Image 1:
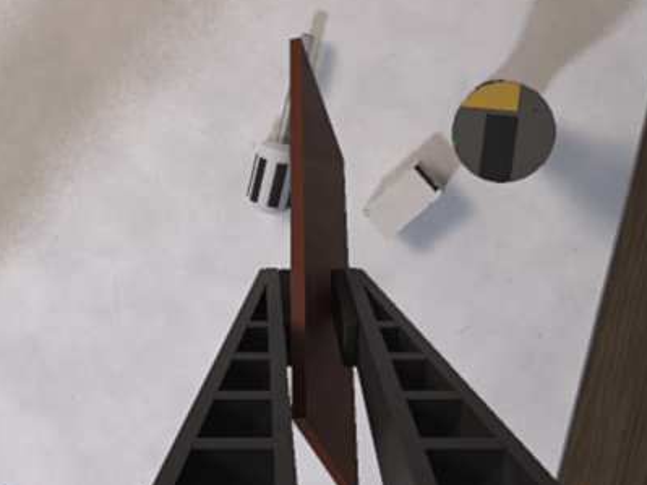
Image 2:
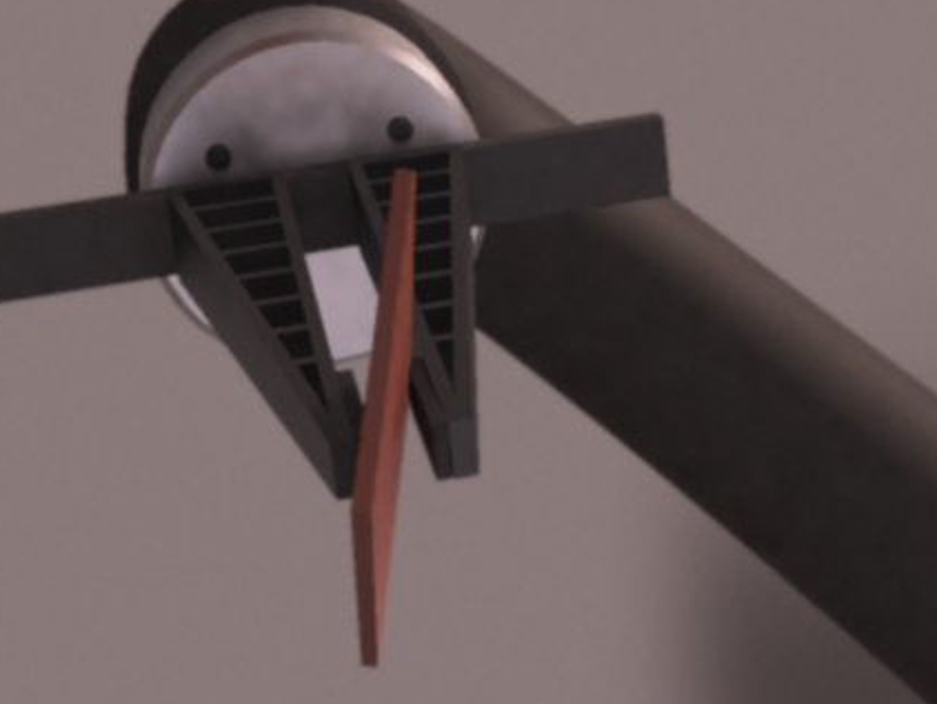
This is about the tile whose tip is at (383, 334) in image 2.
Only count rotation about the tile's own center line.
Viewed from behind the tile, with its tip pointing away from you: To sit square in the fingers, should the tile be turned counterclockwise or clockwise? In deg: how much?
17° clockwise

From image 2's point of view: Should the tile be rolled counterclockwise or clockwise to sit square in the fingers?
Counterclockwise

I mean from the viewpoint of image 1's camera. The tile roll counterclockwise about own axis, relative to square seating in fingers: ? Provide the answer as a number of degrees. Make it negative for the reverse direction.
17

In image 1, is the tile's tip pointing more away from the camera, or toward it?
Away

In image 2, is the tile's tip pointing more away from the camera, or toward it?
Toward

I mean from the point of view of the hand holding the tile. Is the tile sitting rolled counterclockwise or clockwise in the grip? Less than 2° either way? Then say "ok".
Counterclockwise
